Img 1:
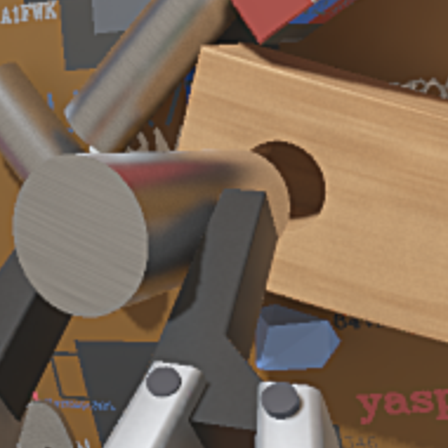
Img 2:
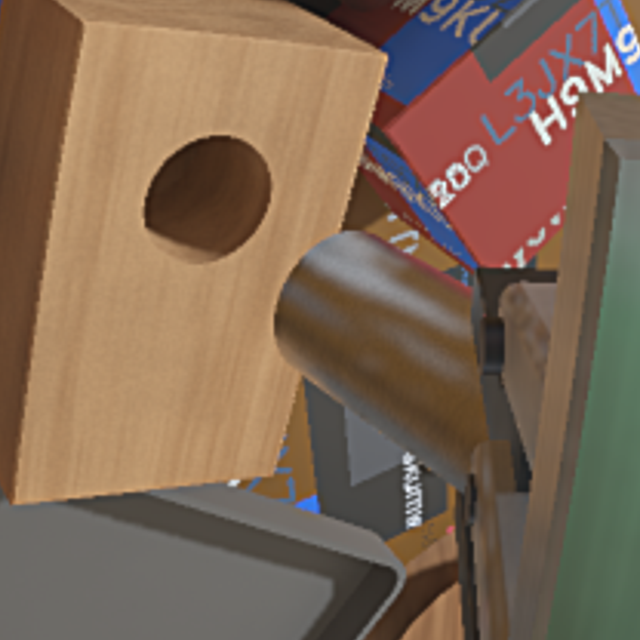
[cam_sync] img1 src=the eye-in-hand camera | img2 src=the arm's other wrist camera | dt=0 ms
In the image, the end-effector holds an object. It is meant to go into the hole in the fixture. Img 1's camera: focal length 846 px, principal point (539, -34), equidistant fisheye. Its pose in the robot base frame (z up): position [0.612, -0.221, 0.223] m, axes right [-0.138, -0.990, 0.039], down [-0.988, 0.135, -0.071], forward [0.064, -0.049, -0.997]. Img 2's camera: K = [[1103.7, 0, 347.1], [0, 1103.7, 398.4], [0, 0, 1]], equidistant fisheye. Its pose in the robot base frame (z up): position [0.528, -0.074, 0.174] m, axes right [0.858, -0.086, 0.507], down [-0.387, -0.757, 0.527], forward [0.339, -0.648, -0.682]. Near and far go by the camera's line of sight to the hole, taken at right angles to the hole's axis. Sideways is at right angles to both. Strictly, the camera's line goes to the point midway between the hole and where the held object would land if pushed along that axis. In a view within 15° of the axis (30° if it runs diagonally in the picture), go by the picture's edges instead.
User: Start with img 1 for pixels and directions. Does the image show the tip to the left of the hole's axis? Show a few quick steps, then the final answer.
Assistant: Tip at (238, 203), hole at (279, 187)
Gap along the axis ≈ 35.9 mm
Pushed straight in, it lands at (283, 173)
Its miss has a component of 4.2 px to the right
Scale that way ≈ 3.99 px/mm
Offset = 4.2 / 3.99 = 1.1 mm
So: No
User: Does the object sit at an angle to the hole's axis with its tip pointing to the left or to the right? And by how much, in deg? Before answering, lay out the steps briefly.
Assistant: Tip at (238, 203)
50 mm back along its center line: (116, 228)
If it were straight, that would be at (134, 271)
The difference has a component of 16.7 px to the left
At about 6.13 px/mm, that's 16.7 / 6.13 = 2.7 mm
Its back end leans asin(2.7 / 50) = 3° that way, so its tip points to the right
So: Right, 3°
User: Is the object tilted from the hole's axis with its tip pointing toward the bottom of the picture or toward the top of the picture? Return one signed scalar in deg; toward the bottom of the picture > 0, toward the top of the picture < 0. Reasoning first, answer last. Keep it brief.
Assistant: Tip at (238, 203)
50 mm back along its center line: (116, 228)
If it were straight, that would be at (134, 271)
The difference has a component of 39.9 px toward the top of the picture
At about 6.68 px/mm, that's 39.9 / 6.68 = 6.0 mm
Its back end leans asin(6.0 / 50) = 7° that way, so its tip points toward the bottom of the picture
So: +7
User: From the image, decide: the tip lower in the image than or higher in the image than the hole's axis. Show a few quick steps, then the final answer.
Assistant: Tip at (238, 203), hole at (279, 187)
Gap along the axis ≈ 35.9 mm
Pushed straight in, it lands at (283, 173)
Its miss has a component of 14.0 px toward the top of the picture
Scale that way ≈ 4.08 px/mm
Offset = 14.0 / 4.08 = 3.4 mm
So: Higher
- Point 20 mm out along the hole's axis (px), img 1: (256, 204)
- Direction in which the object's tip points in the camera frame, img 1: [0.02, 0.19, 0.98]
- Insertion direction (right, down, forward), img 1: [-0.04, 0.07, 1.00]
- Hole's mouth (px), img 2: (209, 201)
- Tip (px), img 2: (338, 304)
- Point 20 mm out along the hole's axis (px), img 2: (264, 253)
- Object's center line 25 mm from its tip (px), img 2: (459, 382)
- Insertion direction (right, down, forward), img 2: [-0.51, -0.53, 0.68]
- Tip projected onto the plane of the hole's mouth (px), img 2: (228, 202)
